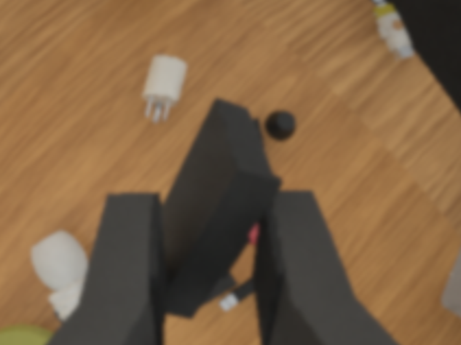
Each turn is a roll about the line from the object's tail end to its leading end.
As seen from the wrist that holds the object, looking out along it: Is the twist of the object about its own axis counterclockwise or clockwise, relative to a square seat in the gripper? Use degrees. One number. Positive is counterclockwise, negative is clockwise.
-24
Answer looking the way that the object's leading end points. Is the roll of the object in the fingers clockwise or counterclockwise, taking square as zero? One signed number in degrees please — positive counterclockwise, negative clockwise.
-24
